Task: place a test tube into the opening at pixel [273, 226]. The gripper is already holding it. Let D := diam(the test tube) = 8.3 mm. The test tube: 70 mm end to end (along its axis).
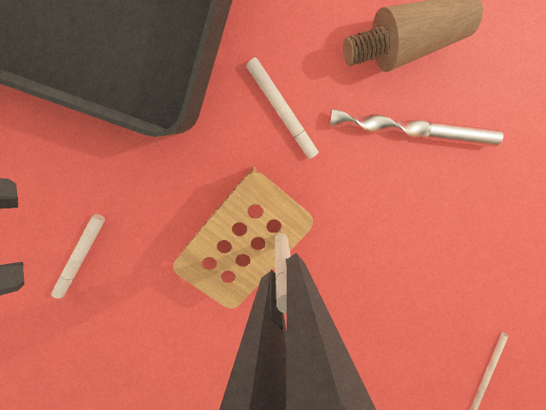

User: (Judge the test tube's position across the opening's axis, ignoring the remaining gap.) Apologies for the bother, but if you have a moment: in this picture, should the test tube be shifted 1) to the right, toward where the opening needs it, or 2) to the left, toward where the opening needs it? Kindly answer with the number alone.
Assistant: 2
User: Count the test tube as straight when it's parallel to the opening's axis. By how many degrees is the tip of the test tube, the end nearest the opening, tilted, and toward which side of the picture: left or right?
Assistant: 3° to the right
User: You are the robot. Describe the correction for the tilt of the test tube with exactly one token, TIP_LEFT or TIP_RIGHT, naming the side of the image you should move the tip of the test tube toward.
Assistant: TIP_LEFT
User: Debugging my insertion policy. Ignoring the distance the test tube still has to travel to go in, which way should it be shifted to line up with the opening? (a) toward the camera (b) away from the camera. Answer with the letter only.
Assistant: a
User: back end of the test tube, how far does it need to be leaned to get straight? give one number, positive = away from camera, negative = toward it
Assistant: +3°
